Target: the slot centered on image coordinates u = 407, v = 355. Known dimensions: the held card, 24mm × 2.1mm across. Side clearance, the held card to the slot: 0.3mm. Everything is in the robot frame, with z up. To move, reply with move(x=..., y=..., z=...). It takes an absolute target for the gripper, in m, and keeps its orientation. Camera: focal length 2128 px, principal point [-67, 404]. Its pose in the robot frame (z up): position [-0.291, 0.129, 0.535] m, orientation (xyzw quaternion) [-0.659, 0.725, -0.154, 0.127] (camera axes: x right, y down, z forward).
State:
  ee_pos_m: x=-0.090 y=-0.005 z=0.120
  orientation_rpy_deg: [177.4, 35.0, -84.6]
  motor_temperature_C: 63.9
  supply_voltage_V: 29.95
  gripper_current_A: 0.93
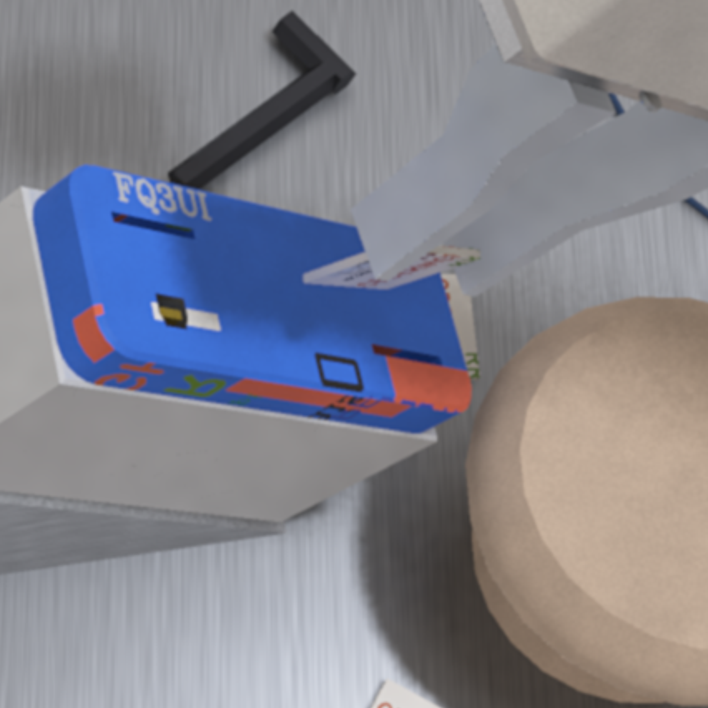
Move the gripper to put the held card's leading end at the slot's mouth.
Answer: move(x=-0.100, y=-0.023, z=0.097)
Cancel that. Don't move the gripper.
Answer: move(x=-0.090, y=-0.005, z=0.120)
